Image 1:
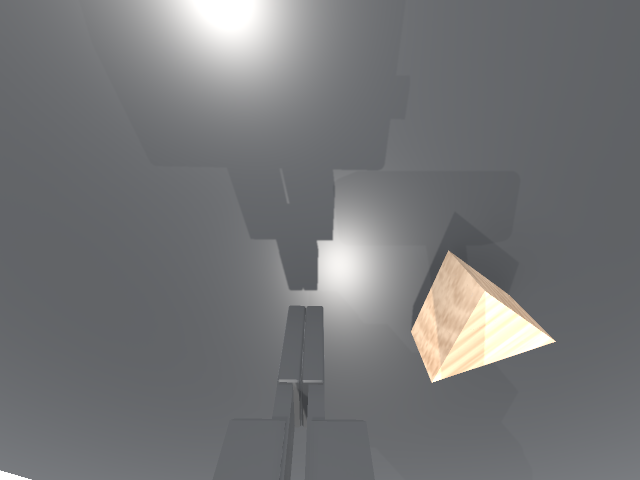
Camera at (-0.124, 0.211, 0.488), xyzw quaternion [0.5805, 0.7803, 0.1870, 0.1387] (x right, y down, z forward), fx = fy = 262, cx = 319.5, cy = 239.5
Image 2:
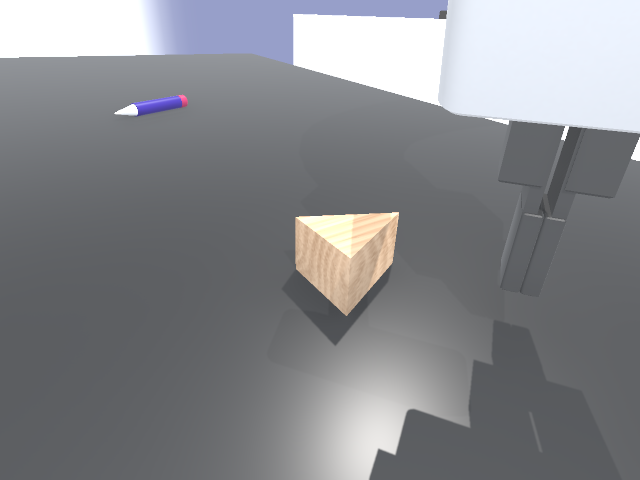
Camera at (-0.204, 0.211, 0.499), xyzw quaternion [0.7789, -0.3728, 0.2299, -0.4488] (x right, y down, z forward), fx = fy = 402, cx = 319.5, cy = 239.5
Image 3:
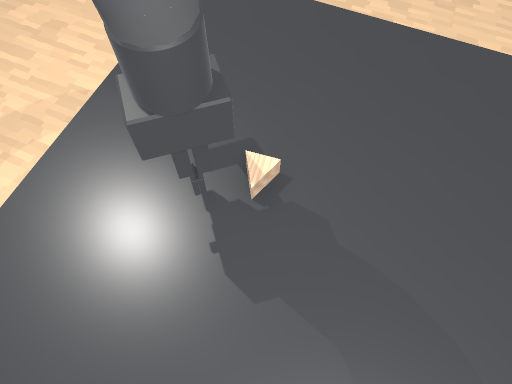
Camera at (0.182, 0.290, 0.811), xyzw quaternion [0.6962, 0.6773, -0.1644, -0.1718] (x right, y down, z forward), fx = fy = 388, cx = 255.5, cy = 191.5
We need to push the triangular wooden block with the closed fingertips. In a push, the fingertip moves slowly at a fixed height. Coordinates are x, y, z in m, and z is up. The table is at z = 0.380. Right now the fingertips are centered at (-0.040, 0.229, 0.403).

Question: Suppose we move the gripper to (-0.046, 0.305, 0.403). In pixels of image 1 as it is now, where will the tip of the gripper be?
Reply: (466, 352)

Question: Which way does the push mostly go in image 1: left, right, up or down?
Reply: right

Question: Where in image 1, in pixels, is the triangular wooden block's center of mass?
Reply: (469, 315)

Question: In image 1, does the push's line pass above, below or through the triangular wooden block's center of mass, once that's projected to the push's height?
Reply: Below it

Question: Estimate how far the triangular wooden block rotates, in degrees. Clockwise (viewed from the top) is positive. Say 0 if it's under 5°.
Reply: -30
